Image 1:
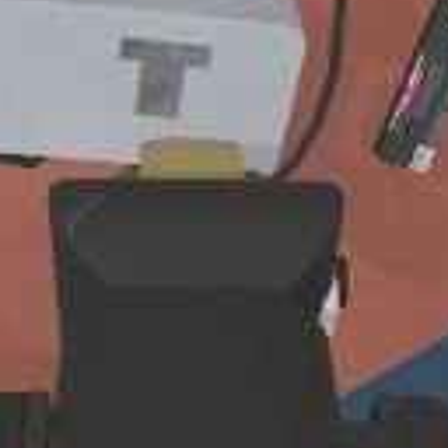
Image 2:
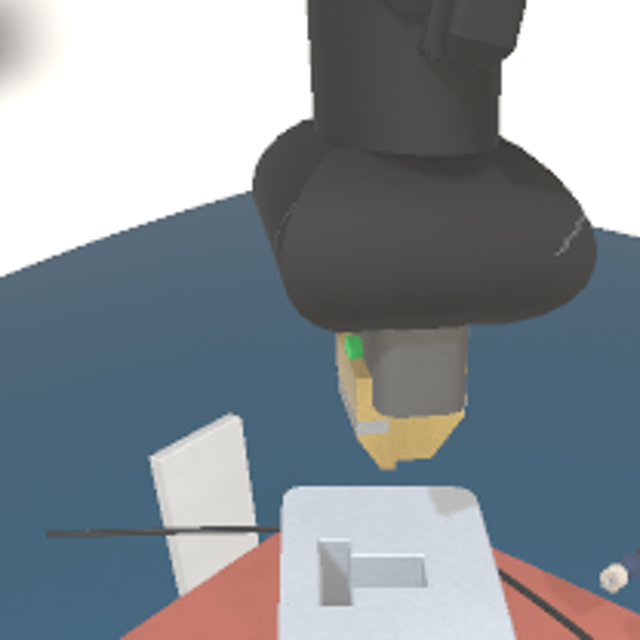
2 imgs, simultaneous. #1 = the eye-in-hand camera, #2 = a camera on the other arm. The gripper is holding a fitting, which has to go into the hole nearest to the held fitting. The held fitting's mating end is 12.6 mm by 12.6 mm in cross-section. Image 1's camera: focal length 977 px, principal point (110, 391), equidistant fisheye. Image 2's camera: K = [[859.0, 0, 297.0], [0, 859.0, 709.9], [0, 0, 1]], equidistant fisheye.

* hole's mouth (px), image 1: (162, 81)
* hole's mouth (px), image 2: (373, 570)
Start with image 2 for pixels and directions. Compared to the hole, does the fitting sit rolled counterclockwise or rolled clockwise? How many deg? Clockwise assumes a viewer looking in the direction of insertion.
counterclockwise, 7°
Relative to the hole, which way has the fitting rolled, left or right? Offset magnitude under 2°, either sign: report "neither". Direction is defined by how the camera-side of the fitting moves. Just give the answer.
right
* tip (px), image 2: (402, 453)
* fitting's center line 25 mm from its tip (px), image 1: (192, 270)
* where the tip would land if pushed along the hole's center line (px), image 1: (185, 102)
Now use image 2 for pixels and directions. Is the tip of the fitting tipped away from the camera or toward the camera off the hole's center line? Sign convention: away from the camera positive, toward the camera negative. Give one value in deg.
+1
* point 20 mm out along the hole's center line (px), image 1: (164, 159)
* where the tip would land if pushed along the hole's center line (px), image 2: (396, 551)
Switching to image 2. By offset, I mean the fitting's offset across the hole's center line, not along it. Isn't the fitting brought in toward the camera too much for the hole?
No
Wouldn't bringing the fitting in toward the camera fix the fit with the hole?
Yes
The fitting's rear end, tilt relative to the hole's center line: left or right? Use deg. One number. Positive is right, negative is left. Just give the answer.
-2
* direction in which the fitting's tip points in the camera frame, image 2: [0.06, 0.67, 0.74]
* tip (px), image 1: (188, 156)
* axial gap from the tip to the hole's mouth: 14 mm
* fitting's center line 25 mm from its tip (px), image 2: (403, 248)
